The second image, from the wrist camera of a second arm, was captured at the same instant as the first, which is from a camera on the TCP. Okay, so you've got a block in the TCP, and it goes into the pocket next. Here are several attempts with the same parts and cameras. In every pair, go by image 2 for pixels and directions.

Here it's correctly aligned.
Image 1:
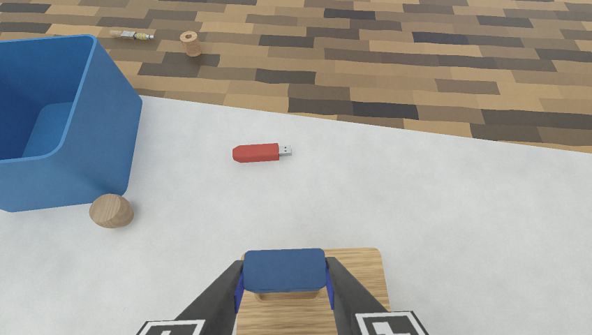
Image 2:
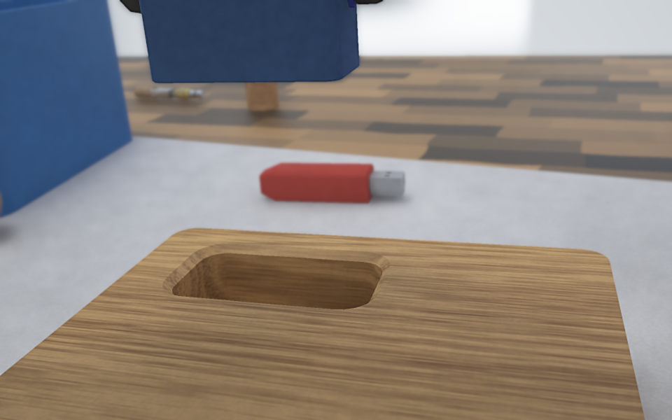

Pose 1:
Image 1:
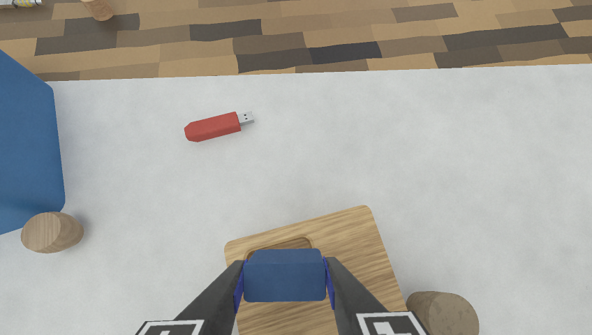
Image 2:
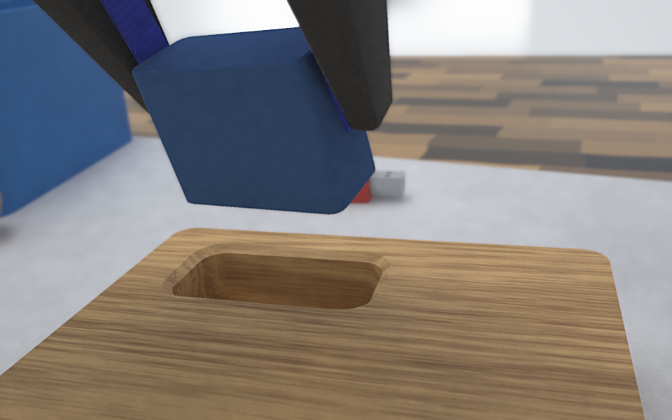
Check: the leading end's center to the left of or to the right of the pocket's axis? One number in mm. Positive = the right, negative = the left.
2
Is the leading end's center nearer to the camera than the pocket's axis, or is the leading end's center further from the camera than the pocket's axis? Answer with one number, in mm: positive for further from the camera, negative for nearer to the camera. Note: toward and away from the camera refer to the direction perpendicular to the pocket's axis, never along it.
-3
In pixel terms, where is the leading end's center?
[278, 185]
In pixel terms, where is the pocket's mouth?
[277, 272]
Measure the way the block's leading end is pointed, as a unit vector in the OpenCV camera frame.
[0.24, 0.82, 0.51]
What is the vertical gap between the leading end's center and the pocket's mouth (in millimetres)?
20 mm

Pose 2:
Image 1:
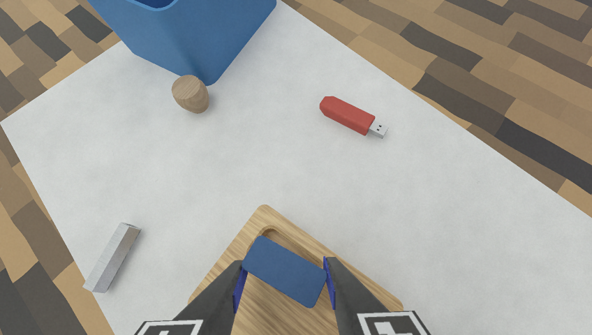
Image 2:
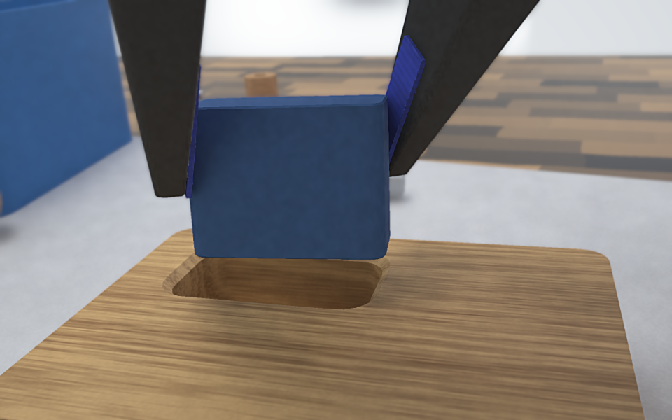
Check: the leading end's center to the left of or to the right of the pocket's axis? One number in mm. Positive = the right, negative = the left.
4
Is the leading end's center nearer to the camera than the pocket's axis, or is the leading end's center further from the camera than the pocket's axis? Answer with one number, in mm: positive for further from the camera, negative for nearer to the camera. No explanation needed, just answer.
-6
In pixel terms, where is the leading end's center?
[295, 245]
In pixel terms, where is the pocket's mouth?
[277, 272]
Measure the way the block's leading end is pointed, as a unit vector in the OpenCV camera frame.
[0.04, 0.97, 0.26]
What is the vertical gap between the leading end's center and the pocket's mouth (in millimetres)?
8 mm

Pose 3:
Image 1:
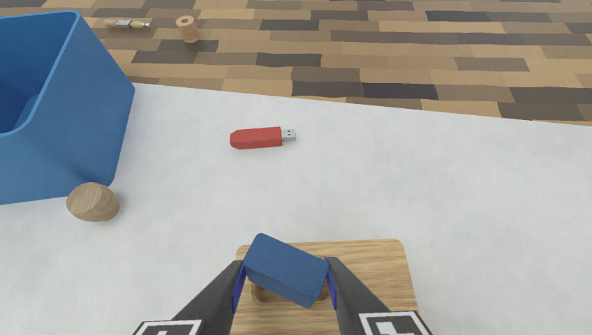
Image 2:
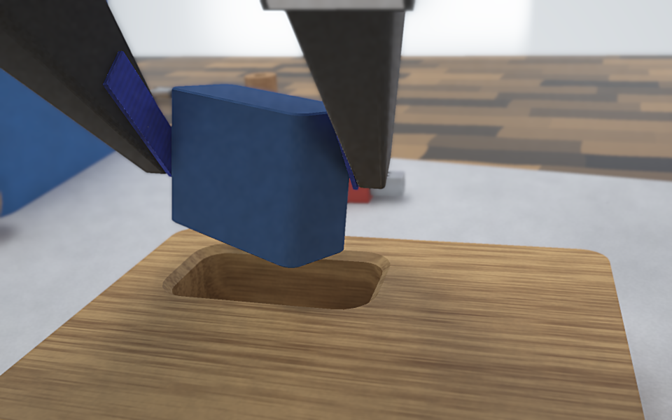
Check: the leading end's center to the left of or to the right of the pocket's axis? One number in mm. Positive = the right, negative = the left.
-4
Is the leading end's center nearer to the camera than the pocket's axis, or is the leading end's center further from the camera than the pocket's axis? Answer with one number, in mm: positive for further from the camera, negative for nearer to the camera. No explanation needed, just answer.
1
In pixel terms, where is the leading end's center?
[254, 234]
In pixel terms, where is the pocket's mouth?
[277, 272]
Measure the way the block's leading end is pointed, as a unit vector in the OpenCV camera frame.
[-0.07, 0.95, 0.29]
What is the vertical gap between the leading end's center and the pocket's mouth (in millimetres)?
8 mm
